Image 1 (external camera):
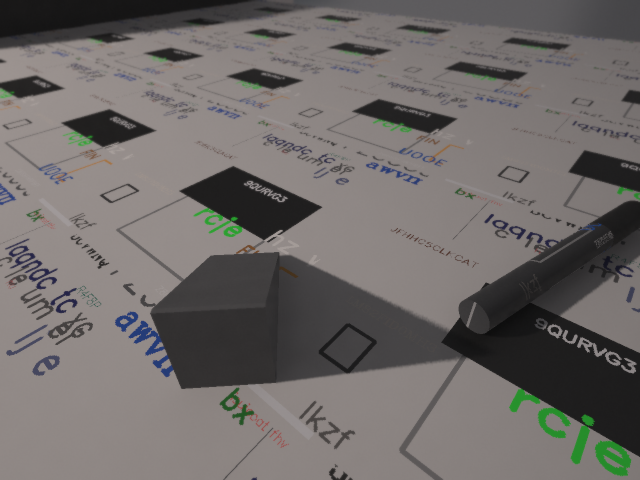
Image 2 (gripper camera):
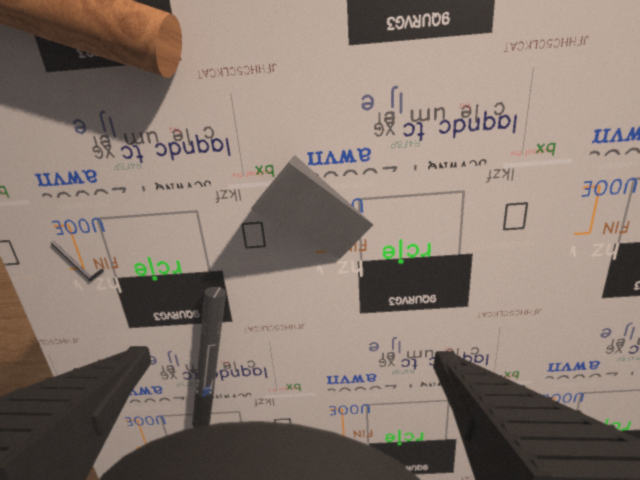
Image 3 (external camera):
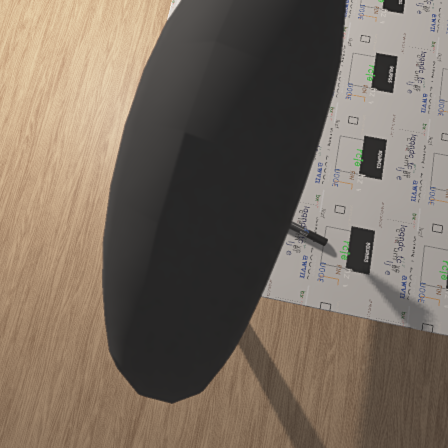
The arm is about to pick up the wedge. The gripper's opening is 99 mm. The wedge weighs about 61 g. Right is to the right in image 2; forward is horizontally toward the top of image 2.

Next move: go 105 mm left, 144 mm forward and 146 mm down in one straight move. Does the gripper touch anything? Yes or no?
Yes
